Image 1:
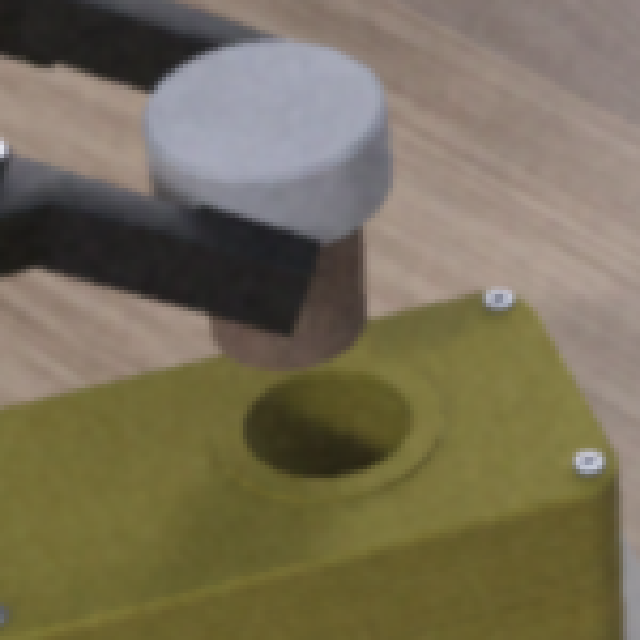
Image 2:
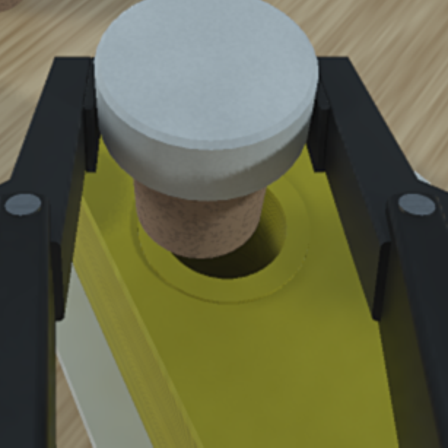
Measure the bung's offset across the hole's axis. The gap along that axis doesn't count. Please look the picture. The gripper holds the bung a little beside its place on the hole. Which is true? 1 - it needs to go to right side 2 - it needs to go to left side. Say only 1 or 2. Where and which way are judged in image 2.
1

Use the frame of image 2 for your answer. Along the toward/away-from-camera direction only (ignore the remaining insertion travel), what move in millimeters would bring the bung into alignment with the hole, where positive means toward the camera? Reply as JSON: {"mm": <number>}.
{"mm": -6.5}
